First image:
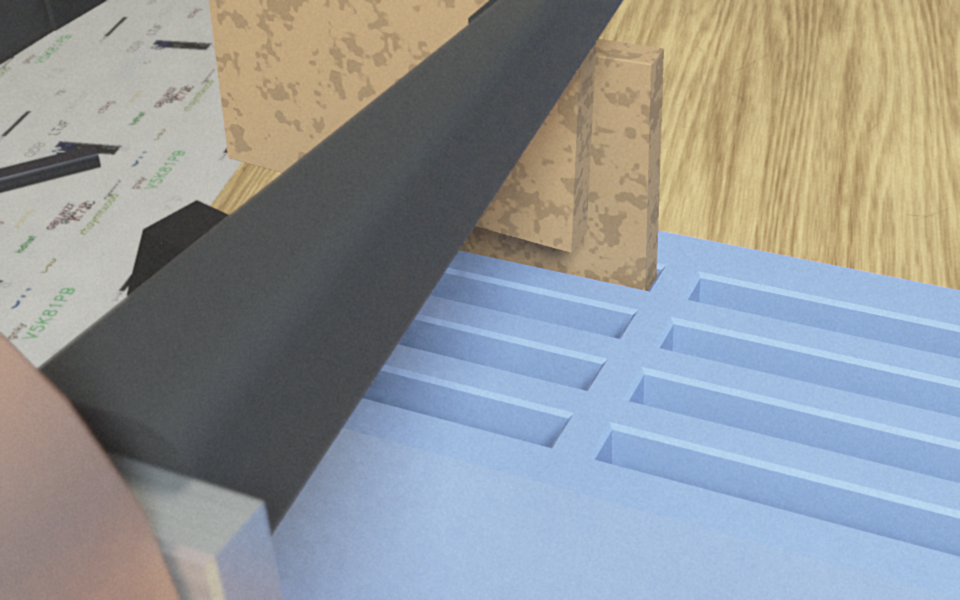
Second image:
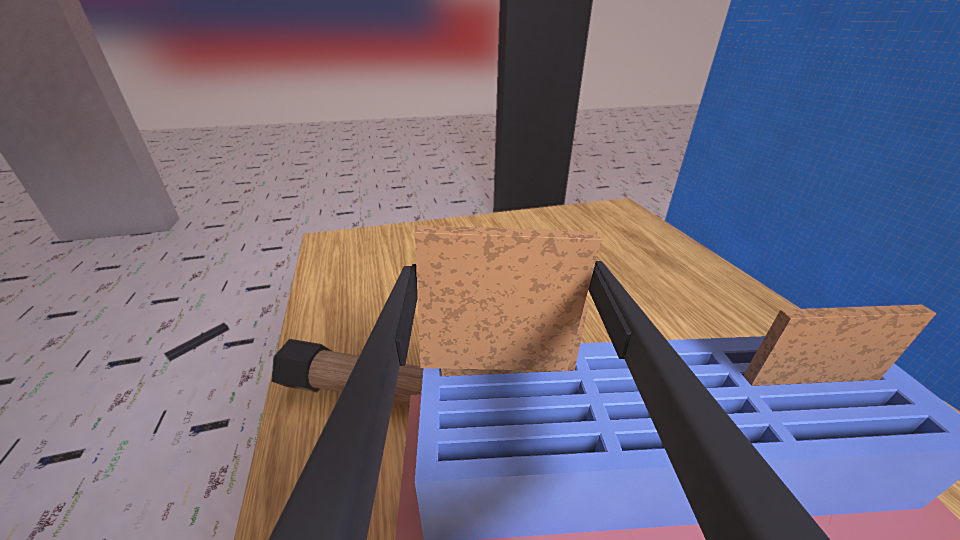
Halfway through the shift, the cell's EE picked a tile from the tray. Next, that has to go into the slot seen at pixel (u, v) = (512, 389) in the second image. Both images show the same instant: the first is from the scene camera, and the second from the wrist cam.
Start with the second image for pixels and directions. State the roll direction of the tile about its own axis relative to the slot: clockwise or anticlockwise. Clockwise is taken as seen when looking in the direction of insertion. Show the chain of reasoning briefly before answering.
Across its bottom, its midline runs from (421, 363) to (565, 366)
Matched to the slot, that would run from (420, 365) to (565, 364)
So it's rolled about 2° clockwise
Answer: Clockwise
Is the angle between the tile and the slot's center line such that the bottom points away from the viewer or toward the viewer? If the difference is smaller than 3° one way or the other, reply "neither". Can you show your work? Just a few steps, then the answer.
If it were straight, the tile would be seen about 43° from end-on
It's seen about 43° from end-on
Its top leans 43 - 43 = 0°
Answer: neither
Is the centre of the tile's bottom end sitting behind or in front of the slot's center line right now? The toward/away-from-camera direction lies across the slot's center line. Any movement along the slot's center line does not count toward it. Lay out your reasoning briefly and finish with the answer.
The second image: bottom at (494, 364), slot at (512, 389)
The first image: bottom at (399, 195), slot at (439, 281)
Let g be the gap along the axis, d the offset away from the second image's camera, and s the offset to the right in the second image
s ≈ -7.7 mm
In the second image it looks 8.6 mm out along the axis: 0.64 g + 0.77 d + 0.03 s = 8.6
In the first image it looks -4.8 mm across the axis (right is positive): 0.62 d + 0.79 s = -4.8
Solving: g = 11.3 mm, d = 2.1 mm
Answer: Behind
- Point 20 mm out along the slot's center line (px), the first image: (430, 162)
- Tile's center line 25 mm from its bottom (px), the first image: (393, 38)
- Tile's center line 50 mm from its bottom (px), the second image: (506, 255)
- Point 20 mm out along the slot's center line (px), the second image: (514, 354)
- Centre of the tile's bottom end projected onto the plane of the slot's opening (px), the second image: (493, 384)
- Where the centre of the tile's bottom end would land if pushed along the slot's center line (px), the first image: (405, 260)
